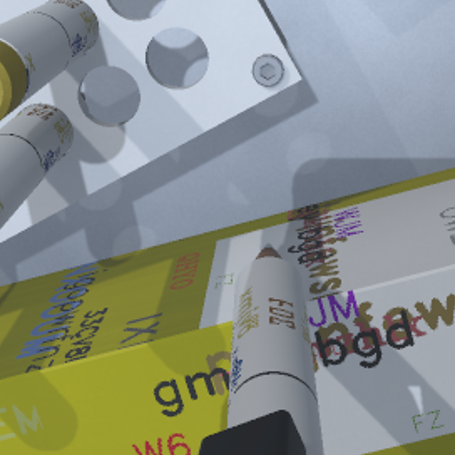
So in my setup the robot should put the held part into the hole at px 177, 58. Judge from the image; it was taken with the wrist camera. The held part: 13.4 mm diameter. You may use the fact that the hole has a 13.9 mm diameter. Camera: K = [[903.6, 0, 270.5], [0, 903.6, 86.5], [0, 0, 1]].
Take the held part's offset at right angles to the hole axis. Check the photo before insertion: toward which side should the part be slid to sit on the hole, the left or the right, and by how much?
The left, 29.3 mm
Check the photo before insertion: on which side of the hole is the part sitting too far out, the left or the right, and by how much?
The right, 29.3 mm
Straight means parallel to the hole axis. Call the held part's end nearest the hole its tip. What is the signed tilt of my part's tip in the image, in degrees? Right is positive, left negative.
-2°
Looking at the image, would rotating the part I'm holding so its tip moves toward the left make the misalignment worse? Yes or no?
Yes
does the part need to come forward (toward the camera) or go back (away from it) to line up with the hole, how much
forward, 33.5 mm
